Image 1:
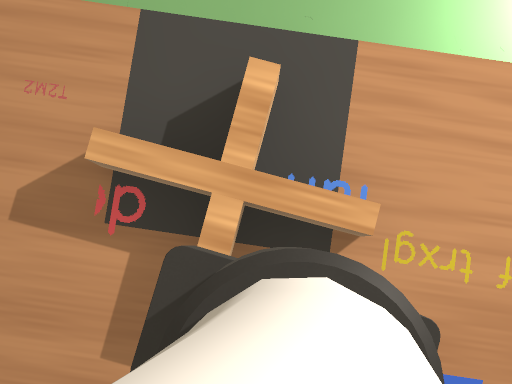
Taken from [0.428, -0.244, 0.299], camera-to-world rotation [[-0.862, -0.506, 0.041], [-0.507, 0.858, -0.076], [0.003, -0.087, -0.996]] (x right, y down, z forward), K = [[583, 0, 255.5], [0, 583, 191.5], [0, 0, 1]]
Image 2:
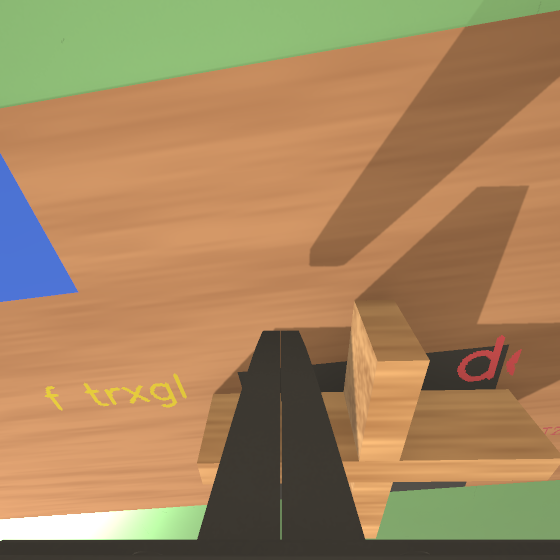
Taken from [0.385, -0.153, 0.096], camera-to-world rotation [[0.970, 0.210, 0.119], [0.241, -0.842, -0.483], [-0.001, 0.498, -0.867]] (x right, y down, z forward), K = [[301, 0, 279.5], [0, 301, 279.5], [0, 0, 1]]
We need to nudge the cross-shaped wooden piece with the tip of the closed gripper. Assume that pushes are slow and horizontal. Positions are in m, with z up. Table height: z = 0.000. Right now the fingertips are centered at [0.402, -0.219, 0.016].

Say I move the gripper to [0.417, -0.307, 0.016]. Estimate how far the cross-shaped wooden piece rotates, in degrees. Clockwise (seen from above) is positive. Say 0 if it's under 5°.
-33

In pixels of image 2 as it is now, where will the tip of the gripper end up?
[267, 476]

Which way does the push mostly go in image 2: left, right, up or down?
down

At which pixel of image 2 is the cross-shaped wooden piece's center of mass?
[366, 433]

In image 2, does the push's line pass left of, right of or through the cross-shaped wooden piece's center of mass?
Left of it

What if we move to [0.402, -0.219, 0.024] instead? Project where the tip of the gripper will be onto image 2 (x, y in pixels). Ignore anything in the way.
[280, 351]
